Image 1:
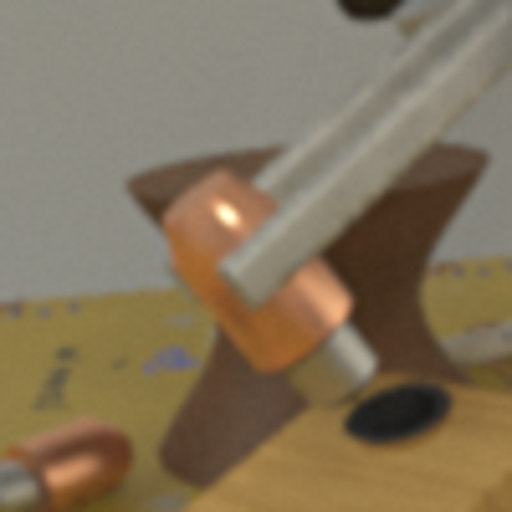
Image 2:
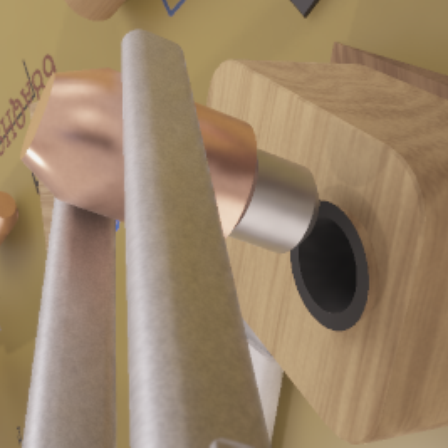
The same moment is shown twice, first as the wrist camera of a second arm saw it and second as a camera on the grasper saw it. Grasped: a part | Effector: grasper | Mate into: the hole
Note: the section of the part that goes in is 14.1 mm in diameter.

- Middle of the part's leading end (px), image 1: (349, 389)
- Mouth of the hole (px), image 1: (398, 412)
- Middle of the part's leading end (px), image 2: (300, 213)
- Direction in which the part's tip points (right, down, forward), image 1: [0.56, 0.78, 0.30]
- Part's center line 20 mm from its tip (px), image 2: (187, 171)

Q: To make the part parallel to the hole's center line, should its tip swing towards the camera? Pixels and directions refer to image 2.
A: No

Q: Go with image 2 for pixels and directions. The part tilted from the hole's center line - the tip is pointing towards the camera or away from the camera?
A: Towards
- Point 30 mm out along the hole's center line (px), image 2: (151, 279)
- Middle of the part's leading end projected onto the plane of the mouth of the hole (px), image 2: (326, 211)
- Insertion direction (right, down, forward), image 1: [0.22, 0.91, 0.35]
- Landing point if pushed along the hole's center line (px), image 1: (356, 412)

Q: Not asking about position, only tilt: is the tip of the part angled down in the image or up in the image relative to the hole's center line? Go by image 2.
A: Down
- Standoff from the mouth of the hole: 0.0049 m
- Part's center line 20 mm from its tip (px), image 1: (281, 305)
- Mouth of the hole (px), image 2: (326, 263)
